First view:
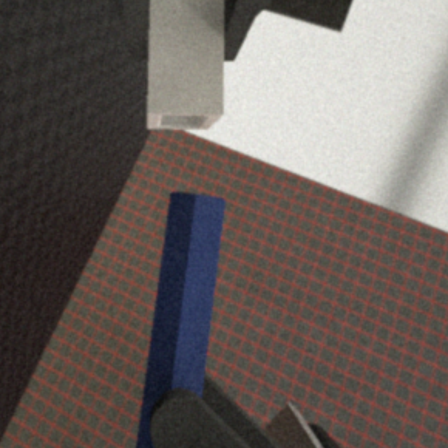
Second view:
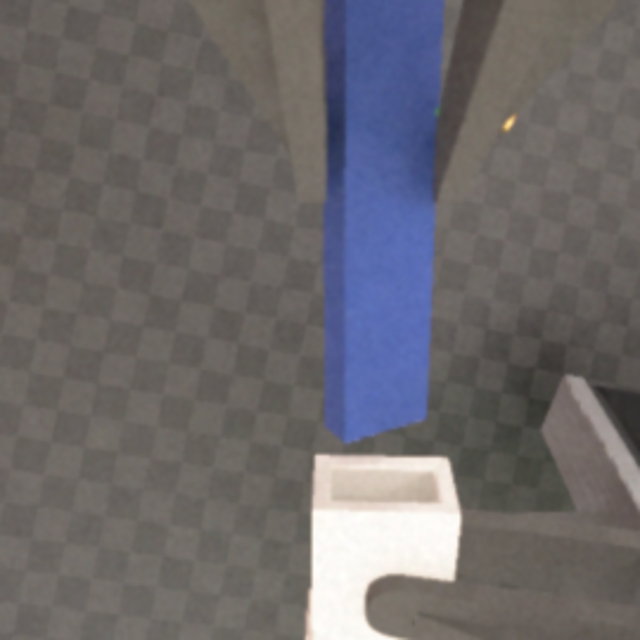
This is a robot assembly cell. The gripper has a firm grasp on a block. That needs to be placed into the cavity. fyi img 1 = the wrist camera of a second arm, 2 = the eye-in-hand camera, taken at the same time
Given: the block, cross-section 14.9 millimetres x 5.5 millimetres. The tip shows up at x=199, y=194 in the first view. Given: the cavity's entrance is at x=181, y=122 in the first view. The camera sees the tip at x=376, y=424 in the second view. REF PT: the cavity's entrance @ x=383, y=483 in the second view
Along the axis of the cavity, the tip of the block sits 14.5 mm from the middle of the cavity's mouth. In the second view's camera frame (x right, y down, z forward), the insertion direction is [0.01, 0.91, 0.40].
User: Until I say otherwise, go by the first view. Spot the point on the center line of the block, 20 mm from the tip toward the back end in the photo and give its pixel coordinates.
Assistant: x=186, y=294
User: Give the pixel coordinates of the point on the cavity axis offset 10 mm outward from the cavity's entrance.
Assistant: x=180, y=171
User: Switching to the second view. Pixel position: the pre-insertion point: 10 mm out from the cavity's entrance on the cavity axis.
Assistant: x=385, y=433
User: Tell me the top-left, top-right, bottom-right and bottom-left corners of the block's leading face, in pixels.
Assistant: x=329, y=429, x=403, y=408, x=421, y=420, x=345, y=443
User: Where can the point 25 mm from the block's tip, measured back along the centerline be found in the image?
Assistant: x=379, y=267
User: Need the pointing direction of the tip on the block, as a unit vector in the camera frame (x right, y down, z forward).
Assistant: [0.01, 0.96, 0.29]
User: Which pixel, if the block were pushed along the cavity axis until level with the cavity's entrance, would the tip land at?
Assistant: x=373, y=499
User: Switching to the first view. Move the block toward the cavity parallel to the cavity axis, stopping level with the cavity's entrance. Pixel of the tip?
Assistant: x=200, y=124
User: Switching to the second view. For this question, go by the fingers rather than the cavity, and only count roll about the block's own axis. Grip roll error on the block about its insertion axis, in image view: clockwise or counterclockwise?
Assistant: counterclockwise
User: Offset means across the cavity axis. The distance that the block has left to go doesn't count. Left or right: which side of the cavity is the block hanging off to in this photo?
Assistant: left
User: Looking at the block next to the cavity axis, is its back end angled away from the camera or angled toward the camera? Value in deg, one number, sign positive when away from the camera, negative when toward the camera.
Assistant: +7
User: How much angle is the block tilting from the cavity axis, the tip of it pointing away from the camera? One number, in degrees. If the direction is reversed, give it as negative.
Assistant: -7
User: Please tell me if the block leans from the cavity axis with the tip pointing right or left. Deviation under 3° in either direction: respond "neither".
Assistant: neither
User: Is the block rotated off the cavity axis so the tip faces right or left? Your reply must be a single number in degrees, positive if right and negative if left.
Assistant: +1
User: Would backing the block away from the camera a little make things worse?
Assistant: No
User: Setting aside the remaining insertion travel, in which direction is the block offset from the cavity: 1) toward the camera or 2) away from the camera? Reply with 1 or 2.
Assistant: 1
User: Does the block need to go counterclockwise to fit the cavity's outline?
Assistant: No
